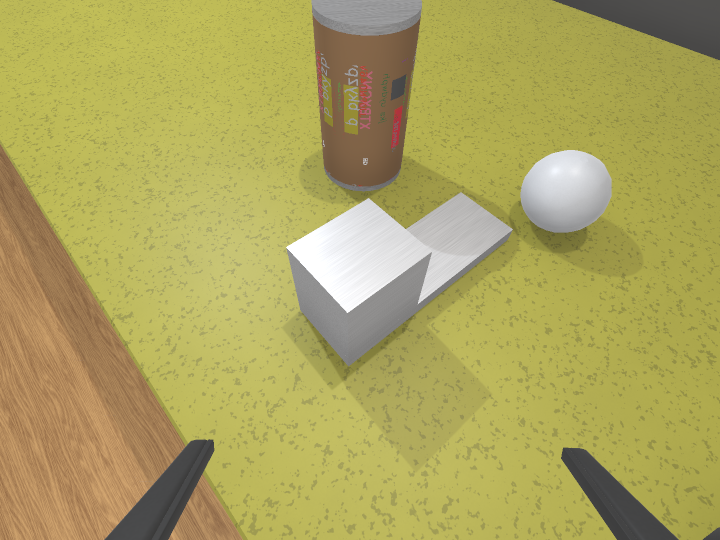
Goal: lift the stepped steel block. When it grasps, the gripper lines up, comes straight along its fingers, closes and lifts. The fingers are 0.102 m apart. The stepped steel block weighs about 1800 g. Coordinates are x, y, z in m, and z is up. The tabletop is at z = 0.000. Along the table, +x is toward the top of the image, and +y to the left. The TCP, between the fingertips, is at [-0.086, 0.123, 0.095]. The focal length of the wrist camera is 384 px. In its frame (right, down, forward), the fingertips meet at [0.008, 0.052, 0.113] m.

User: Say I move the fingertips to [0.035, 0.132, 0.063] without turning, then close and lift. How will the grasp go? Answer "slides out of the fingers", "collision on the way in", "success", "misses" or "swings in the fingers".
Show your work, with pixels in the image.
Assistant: Open fingertips: [263, 214] and [451, 219]
Their height above the table: 0.063 m
Way in: clear.
The fingers overlap it by 0.005 m from their tips.
They meet a corner or a slope.
That's too steep for friction to hold.
Answer: slides out of the fingers
